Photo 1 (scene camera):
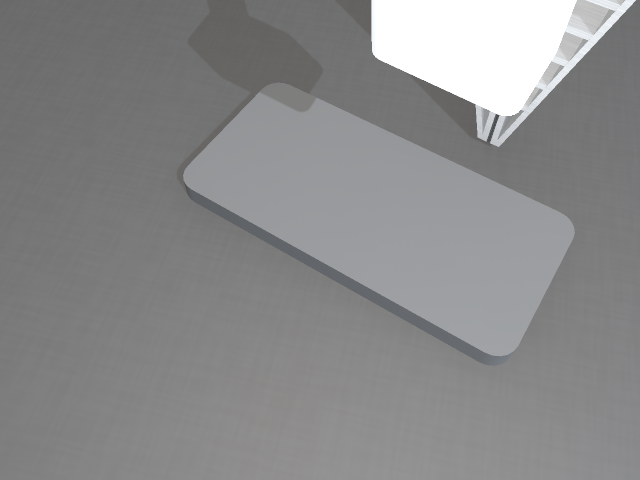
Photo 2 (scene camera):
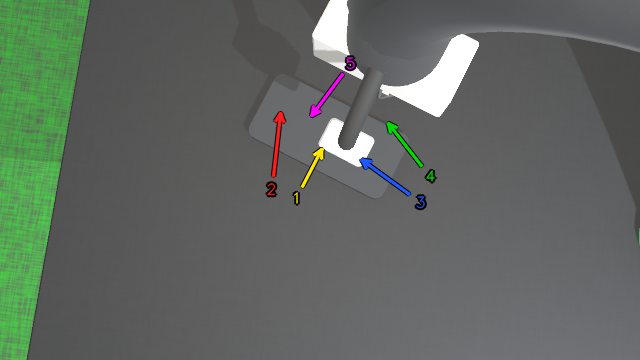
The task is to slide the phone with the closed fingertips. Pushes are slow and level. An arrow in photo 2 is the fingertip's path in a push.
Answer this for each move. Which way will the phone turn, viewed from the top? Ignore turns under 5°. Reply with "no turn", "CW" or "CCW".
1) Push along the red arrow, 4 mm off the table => CW
